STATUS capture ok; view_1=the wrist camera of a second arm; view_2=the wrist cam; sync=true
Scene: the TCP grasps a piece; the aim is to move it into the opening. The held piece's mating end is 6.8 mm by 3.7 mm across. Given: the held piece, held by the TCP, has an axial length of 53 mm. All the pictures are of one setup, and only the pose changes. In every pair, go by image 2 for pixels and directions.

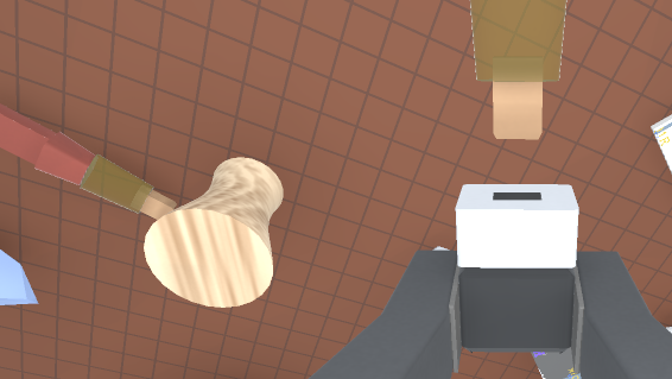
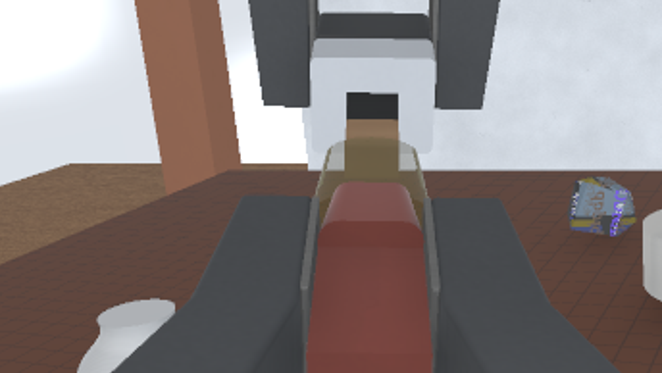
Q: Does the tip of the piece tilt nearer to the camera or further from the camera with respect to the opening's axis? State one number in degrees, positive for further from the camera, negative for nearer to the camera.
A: 0.0

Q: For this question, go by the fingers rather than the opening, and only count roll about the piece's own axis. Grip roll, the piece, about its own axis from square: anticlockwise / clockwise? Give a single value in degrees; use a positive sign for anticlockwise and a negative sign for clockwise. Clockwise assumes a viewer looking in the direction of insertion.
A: 0.0

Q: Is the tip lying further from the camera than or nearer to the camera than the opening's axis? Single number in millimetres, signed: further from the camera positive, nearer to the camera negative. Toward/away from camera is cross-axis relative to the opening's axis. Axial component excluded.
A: 0

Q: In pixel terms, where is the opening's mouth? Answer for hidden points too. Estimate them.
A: [372, 106]

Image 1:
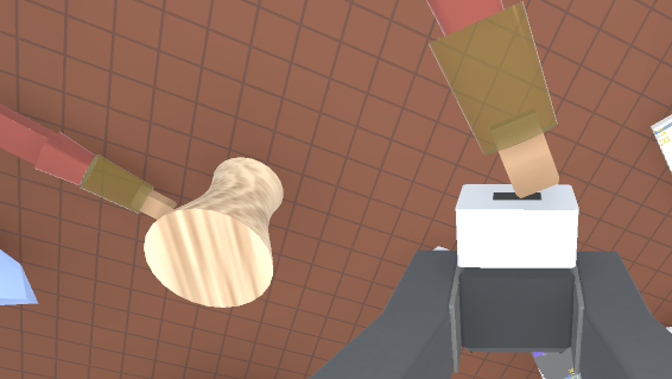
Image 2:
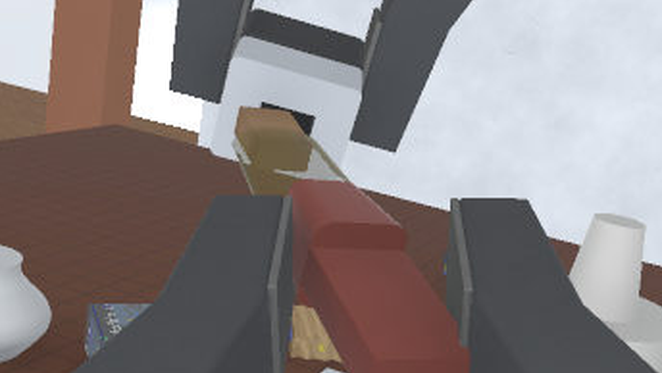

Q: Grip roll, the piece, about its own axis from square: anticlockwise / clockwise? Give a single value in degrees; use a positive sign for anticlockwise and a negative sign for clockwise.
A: -15.6

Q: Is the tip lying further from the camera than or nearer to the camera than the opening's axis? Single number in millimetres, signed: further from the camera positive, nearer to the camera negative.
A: 0

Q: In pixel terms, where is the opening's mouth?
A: [284, 123]

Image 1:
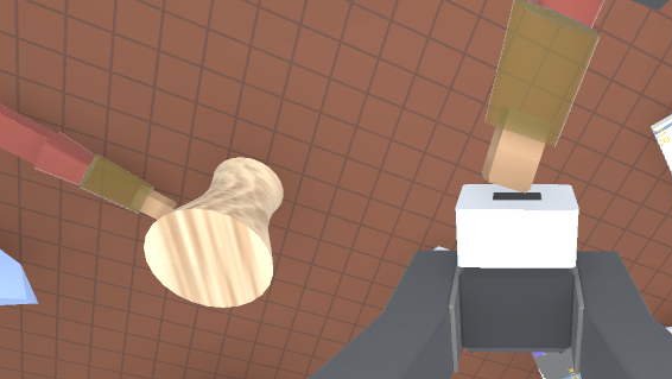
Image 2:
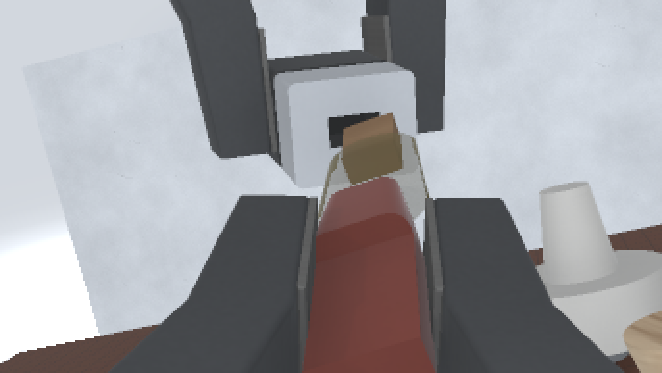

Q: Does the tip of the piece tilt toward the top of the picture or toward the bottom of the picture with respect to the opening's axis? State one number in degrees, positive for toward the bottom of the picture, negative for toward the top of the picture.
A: -10.4

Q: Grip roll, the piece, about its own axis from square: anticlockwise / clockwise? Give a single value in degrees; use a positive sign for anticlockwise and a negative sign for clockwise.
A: 20.8

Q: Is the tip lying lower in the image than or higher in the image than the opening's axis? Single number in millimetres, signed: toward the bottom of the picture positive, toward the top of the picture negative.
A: 0

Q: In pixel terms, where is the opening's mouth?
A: [355, 129]
